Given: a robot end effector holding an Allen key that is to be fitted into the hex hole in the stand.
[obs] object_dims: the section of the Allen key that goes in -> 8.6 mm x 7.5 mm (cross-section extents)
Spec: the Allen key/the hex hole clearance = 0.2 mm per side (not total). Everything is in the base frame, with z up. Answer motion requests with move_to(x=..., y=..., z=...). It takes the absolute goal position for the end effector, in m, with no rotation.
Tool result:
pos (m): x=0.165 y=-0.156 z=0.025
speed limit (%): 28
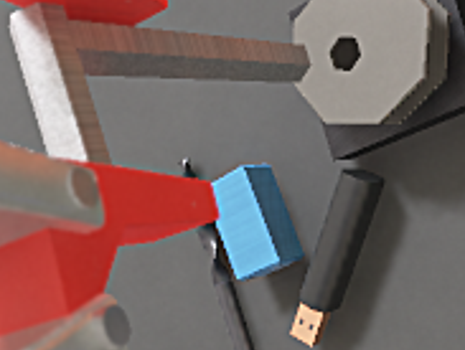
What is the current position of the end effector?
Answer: x=0.165 y=-0.156 z=0.025
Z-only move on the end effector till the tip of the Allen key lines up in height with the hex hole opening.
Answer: move_to(x=0.165, y=-0.156, z=-0.011)
